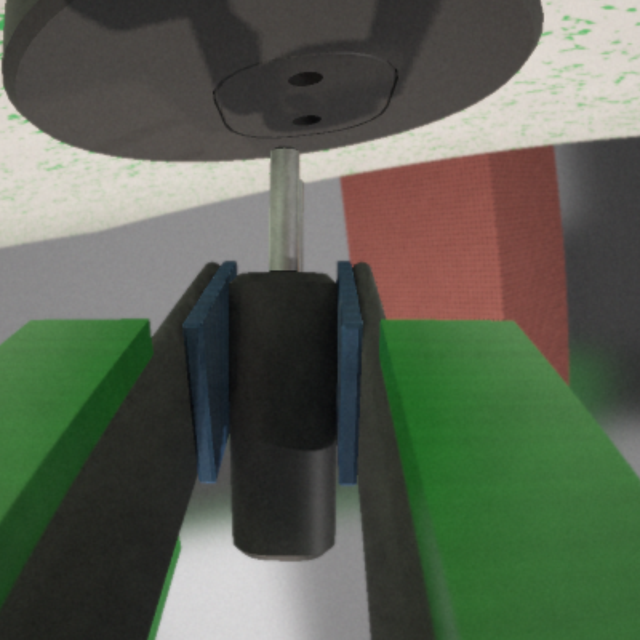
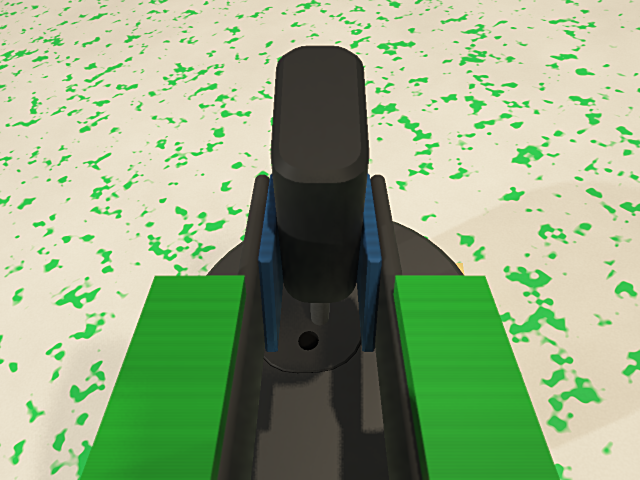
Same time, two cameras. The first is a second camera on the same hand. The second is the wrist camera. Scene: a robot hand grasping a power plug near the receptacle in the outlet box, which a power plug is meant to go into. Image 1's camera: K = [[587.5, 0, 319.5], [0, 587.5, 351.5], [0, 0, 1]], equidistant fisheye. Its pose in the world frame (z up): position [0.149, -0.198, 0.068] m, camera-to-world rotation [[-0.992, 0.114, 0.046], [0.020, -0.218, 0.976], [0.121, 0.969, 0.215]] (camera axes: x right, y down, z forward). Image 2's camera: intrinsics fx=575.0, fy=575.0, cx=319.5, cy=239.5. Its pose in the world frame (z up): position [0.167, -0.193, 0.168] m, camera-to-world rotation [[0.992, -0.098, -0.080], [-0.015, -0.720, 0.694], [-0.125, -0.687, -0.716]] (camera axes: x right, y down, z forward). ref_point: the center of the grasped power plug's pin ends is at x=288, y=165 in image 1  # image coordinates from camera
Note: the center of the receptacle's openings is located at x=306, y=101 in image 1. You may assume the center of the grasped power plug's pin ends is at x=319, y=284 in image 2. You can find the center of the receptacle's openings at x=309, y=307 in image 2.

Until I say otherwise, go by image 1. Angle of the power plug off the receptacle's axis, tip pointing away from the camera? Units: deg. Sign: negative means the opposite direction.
0

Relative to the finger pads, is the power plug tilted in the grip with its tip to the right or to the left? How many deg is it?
0 degrees

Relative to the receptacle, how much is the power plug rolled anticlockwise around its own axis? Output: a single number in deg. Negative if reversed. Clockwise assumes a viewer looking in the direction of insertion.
+1

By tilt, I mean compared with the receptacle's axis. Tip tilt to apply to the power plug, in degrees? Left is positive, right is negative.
+7°

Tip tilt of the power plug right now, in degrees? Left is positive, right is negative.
-7°

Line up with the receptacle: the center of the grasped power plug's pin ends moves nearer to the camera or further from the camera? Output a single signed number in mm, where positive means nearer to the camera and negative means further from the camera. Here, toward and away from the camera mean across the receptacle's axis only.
+0.9
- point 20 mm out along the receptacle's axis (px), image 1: x=321, y=216
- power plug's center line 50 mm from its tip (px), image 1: x=287, y=470
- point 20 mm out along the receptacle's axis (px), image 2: x=297, y=268
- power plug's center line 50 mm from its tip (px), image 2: x=319, y=144
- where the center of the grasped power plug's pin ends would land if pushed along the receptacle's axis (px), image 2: x=325, y=303
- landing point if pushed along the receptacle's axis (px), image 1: x=281, y=106
